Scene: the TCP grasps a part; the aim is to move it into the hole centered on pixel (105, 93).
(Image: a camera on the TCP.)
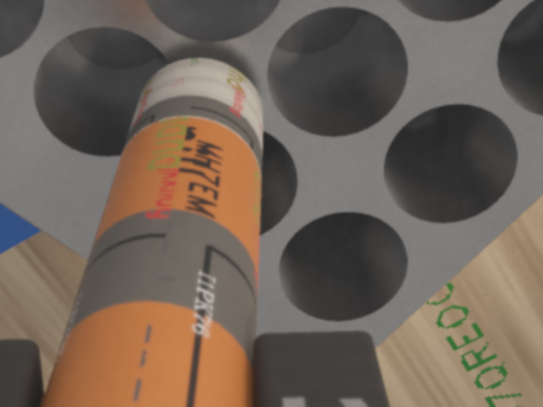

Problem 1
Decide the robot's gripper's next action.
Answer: Swing the part's back end 6 degrees to the right and 2 degrees nearer to the camera, pivoting on its leading end. Shift the part 14.0 mm to the left and 1.2 mm nearer to the camera. Then push it straight in.
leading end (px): (200, 113)
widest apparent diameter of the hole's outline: 143 px
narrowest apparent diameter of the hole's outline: 129 px
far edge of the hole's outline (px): (103, 156)
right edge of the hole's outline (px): (177, 97)
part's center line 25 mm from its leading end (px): (182, 215)
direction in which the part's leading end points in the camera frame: [0.06, -0.36, 0.93]
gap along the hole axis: 2.8 mm
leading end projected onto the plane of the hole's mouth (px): (200, 105)
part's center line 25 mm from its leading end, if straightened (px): (206, 209)
